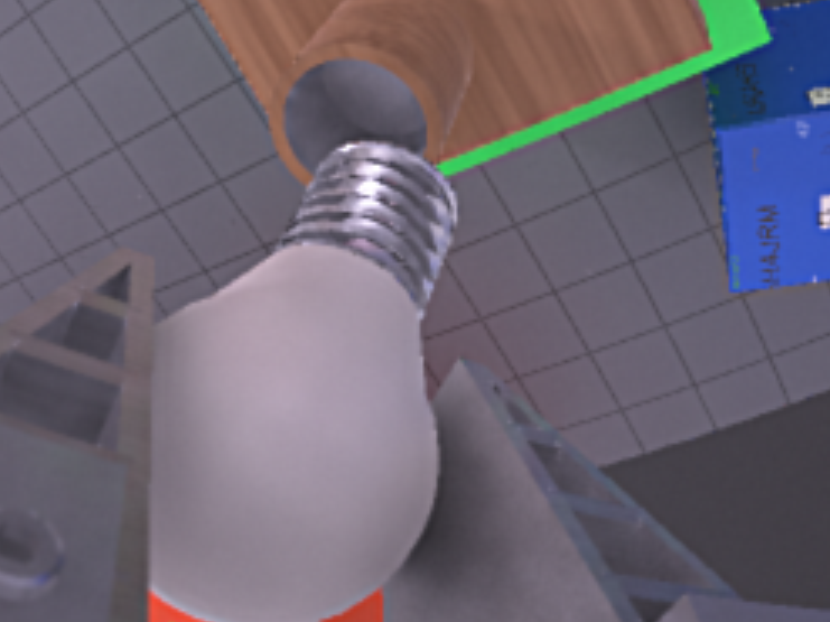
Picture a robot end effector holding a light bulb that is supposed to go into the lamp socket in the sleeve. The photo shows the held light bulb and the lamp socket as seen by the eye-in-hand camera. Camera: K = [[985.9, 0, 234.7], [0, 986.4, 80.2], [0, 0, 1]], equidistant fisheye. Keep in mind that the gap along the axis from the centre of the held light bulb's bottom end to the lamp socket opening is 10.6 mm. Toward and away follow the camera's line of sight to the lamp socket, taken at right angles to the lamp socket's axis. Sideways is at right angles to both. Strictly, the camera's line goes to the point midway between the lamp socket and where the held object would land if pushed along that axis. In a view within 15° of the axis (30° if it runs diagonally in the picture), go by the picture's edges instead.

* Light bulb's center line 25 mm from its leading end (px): (309, 366)
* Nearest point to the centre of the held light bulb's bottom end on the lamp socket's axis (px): (329, 168)
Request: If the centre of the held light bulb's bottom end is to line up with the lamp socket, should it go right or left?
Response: Left
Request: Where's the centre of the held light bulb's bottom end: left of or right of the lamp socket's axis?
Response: Right
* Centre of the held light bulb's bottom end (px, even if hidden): (388, 195)
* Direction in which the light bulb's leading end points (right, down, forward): [0.40, -0.57, 0.72]
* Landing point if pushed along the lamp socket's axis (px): (408, 153)
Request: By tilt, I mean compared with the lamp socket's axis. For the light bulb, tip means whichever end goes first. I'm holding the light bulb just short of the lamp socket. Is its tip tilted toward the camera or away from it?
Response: Toward the camera.
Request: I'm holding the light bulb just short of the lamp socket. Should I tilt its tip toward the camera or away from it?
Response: Away from the camera.
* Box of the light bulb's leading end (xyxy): [323, 141, 454, 245]
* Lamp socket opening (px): (354, 128)
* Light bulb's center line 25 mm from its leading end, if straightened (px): (324, 328)
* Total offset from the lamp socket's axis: 7.3 mm
